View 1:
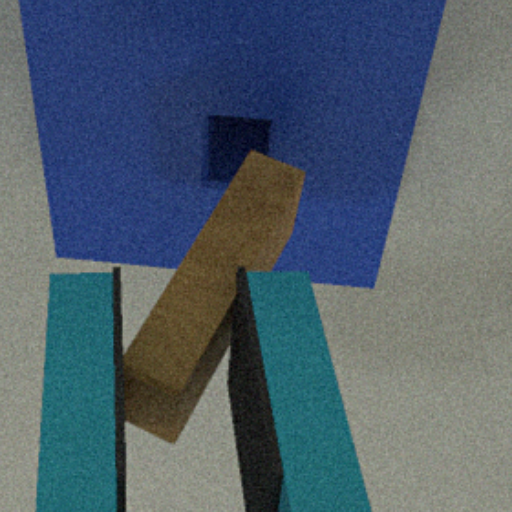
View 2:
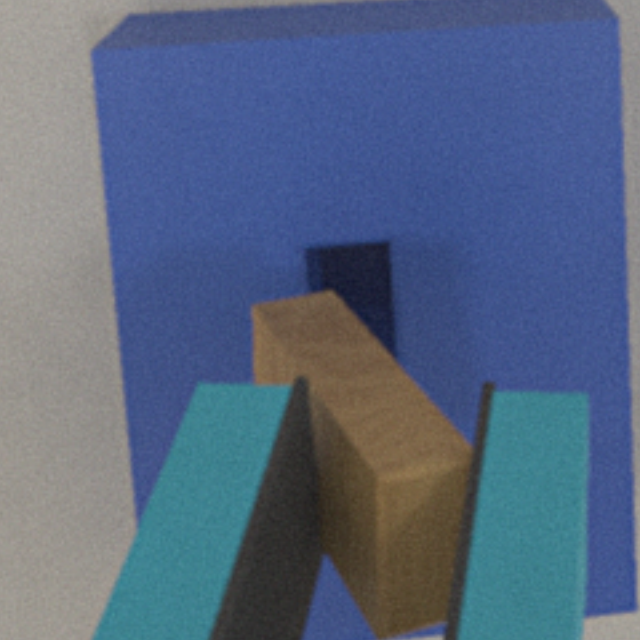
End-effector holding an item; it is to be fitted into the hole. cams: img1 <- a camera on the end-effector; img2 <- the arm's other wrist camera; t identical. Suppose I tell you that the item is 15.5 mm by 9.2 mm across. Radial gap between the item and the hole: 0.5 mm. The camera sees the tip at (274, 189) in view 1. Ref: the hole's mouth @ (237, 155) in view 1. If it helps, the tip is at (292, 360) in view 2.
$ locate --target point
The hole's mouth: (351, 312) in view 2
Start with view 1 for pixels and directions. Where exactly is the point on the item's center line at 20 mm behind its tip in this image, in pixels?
(220, 280)
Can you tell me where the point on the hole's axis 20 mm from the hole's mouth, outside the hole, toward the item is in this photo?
(226, 251)
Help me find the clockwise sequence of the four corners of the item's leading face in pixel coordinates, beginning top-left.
(256, 151), (302, 170), (290, 225), (247, 207)
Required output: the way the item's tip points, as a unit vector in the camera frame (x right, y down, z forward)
[0.48, -0.69, 0.55]
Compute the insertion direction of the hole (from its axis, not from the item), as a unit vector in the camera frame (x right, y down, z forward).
[0.15, -0.77, 0.62]
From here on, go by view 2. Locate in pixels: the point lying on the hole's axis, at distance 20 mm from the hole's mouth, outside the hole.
(344, 387)
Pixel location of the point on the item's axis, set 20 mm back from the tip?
(346, 433)
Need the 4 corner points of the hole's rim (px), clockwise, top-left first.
(304, 250), (389, 243), (397, 372), (313, 379)
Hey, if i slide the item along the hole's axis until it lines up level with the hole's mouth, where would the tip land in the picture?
(297, 330)
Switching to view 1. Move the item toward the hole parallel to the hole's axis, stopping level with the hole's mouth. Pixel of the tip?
(277, 151)
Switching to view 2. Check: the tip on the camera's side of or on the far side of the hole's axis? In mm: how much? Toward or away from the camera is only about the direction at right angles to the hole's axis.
3.0 mm to the far side
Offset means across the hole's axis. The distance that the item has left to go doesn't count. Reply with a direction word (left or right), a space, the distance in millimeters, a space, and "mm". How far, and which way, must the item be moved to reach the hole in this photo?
right 6.0 mm
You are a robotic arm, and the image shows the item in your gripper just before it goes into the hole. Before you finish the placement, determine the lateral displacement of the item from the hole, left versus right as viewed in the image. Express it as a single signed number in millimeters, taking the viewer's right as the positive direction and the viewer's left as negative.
-6.0 mm
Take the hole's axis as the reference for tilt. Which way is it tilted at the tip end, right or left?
left
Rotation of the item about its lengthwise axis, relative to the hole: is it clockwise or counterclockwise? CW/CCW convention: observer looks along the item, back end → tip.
Clockwise
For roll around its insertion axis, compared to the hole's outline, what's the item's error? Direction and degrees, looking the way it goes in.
Clockwise 3°
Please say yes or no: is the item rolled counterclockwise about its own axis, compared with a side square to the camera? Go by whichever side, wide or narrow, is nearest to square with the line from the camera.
No
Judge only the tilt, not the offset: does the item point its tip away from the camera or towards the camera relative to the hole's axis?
Away
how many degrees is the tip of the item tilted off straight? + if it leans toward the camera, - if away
-4°
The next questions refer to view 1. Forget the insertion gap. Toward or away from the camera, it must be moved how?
Away from the camera
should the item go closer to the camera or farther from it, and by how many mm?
farther from the camera, 1.8 mm
